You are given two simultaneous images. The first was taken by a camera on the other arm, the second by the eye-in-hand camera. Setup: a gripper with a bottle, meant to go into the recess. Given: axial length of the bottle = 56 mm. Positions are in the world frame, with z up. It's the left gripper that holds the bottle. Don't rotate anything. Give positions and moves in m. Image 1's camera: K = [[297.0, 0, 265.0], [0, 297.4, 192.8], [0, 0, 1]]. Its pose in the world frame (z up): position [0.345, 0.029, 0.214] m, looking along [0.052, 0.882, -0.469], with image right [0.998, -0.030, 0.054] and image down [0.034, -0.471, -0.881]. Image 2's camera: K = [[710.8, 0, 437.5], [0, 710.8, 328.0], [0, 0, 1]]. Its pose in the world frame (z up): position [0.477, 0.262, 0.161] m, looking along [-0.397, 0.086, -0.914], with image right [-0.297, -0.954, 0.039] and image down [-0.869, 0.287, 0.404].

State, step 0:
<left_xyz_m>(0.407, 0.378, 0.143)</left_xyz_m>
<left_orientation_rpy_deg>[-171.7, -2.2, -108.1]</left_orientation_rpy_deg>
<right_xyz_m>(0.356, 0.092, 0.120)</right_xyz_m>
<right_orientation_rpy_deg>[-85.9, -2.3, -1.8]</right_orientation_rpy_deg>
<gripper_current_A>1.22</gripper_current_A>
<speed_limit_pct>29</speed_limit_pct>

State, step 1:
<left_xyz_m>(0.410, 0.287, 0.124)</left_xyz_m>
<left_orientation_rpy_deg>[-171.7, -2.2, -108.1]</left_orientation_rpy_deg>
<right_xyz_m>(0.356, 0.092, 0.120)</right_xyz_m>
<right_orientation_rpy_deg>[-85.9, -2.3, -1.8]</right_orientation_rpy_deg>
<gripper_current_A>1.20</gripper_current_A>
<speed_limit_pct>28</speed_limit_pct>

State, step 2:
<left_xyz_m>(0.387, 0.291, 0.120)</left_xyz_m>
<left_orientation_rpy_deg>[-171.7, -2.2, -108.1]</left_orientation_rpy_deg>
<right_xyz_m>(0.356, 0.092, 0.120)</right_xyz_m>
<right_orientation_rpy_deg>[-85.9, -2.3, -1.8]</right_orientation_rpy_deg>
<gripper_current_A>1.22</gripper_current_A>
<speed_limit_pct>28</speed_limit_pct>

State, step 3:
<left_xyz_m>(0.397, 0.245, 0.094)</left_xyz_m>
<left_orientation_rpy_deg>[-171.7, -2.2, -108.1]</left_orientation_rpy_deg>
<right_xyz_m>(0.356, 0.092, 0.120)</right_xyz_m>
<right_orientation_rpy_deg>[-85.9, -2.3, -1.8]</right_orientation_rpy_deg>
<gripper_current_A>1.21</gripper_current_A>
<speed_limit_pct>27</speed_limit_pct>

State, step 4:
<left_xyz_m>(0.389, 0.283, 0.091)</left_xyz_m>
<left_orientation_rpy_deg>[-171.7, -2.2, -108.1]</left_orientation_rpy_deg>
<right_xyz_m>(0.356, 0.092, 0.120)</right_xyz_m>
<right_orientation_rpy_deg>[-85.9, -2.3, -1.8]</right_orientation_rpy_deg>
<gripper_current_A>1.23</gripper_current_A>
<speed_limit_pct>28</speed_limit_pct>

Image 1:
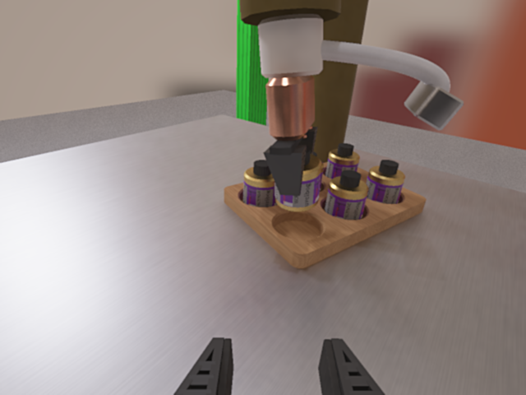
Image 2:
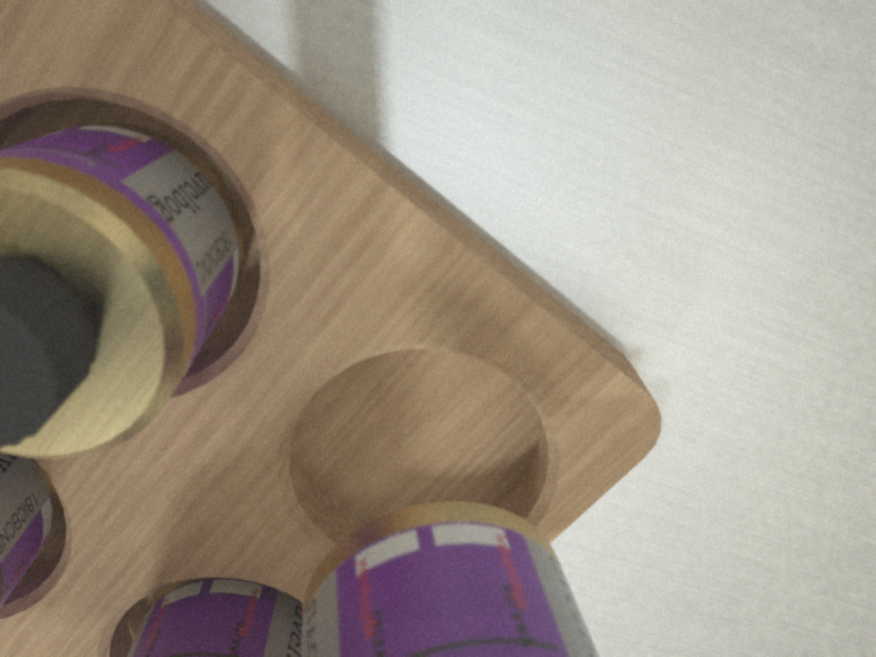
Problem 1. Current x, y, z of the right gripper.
(0.356, 0.092, 0.120)

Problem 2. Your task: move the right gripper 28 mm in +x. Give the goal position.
(0.384, 0.092, 0.120)

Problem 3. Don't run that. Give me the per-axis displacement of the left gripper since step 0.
(-0.018, -0.095, -0.052)
